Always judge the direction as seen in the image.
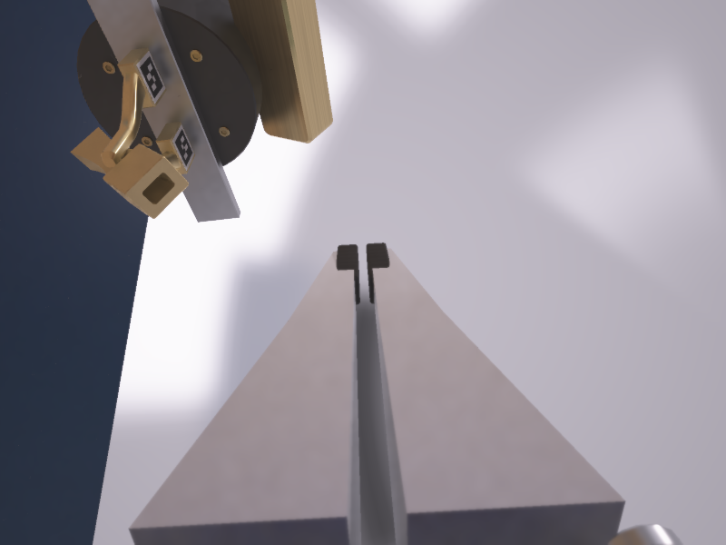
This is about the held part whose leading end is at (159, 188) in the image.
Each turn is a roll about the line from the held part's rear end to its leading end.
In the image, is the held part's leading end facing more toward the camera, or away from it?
toward
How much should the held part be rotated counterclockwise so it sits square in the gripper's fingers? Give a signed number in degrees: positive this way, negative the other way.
-16
